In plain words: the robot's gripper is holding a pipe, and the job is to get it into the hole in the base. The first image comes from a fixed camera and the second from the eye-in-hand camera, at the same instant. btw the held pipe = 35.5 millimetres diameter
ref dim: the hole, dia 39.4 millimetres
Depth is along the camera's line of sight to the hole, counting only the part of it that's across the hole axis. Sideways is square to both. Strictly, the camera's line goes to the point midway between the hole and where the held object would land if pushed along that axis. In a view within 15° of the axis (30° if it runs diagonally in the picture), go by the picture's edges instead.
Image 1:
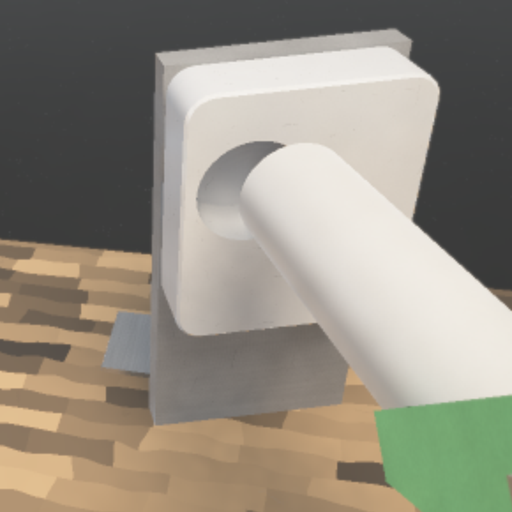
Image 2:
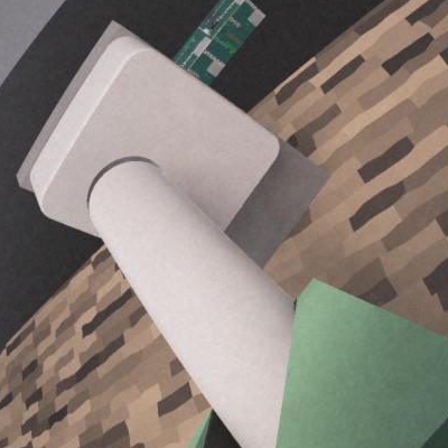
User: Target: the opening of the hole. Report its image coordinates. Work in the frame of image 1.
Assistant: x=252, y=192
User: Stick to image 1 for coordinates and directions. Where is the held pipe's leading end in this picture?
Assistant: x=293, y=194
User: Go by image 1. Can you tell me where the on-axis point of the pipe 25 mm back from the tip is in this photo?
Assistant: x=329, y=233
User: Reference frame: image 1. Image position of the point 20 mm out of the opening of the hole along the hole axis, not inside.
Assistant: x=272, y=222
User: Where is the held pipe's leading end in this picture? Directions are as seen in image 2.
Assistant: x=130, y=201
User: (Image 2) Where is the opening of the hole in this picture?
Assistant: x=127, y=195
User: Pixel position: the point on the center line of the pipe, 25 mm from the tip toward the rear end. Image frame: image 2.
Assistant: x=152, y=229
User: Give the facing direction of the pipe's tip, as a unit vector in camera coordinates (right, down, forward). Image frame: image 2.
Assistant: [-0.56, -0.47, 0.68]
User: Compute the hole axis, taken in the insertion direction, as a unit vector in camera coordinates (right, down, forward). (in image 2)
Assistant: [-0.55, -0.52, 0.65]
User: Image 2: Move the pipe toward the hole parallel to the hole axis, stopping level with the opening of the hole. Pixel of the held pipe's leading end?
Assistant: x=113, y=177
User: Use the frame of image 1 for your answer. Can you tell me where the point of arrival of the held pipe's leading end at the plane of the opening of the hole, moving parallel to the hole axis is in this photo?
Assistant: x=268, y=161
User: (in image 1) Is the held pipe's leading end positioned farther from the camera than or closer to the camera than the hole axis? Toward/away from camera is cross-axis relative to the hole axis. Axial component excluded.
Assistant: closer
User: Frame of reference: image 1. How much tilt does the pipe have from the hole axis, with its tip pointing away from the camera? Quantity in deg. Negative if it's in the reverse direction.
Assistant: 0
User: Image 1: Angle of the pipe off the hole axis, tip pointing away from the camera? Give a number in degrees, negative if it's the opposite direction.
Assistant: 0
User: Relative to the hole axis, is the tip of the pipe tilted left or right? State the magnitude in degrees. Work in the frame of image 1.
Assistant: 3° left
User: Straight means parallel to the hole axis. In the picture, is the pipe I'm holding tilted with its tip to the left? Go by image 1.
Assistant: Yes
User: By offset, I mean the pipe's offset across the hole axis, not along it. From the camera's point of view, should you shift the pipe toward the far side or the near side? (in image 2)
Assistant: The far side
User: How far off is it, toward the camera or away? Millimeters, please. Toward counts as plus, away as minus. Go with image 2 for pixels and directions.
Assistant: +12.3 mm
